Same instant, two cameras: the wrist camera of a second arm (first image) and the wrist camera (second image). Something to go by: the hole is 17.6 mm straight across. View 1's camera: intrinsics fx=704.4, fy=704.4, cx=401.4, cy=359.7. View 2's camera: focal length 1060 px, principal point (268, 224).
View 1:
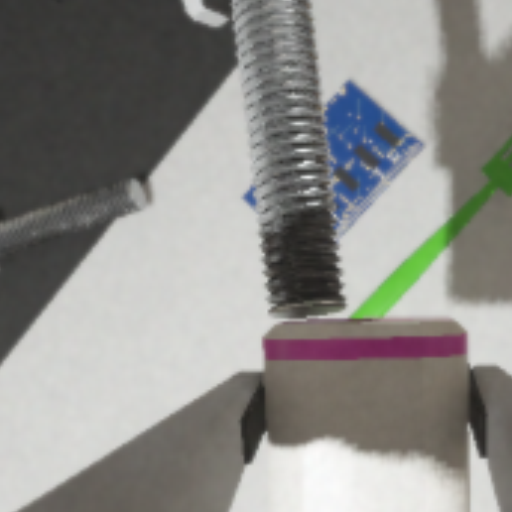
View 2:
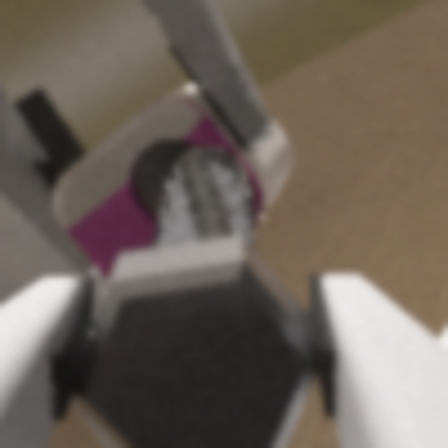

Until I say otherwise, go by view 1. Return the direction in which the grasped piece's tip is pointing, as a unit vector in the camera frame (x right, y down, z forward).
[0.12, 0.99, -0.05]
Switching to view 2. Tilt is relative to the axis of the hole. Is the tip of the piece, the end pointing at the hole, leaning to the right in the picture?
No
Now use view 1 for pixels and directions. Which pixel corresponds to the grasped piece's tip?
(308, 312)
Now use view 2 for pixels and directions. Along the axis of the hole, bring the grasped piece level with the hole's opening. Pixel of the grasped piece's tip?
(209, 184)
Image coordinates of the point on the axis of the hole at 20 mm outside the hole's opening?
(148, 205)
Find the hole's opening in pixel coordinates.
(173, 183)
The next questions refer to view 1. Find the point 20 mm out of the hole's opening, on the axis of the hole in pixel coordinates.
(331, 212)
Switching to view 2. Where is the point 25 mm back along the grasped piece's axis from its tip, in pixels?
(206, 223)
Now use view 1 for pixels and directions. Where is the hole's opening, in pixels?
(334, 321)
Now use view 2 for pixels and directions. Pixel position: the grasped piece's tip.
(208, 186)
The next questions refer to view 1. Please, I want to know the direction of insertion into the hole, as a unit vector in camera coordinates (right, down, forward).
[0.02, 0.99, 0.10]
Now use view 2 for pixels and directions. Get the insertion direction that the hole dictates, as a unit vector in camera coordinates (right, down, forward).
[0.13, -0.22, 0.97]
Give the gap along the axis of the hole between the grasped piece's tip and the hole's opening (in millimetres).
1.6 mm
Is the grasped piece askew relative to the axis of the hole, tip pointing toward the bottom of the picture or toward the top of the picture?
up
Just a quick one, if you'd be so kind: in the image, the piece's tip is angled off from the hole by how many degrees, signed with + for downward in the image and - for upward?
-3°
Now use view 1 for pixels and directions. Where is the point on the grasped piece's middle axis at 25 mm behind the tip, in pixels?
(293, 185)
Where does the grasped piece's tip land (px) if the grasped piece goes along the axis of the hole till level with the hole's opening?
(308, 320)
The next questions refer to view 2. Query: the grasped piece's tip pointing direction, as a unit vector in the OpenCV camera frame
[-0.04, -0.28, 0.96]
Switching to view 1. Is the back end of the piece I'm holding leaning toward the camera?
No.
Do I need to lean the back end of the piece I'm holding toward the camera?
Yes.
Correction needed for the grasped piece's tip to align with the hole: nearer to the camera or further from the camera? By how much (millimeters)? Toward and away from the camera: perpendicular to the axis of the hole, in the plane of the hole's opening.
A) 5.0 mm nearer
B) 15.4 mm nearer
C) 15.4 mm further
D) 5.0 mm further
A
